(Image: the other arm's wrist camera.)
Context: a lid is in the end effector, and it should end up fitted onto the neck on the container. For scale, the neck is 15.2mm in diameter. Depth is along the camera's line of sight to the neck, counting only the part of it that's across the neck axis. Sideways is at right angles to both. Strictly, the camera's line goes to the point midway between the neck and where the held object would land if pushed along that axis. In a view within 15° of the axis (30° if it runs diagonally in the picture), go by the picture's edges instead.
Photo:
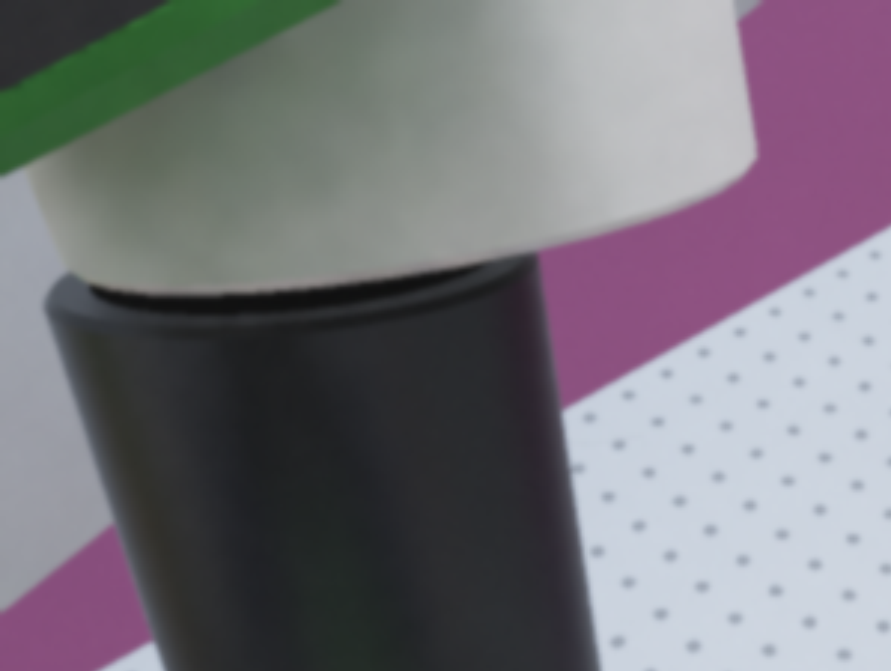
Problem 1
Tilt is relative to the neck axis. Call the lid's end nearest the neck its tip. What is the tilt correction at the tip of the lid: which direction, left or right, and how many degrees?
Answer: Left, 5°
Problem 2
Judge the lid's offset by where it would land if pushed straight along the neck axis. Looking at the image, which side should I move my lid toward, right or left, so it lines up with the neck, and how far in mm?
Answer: Left, 4.3 mm
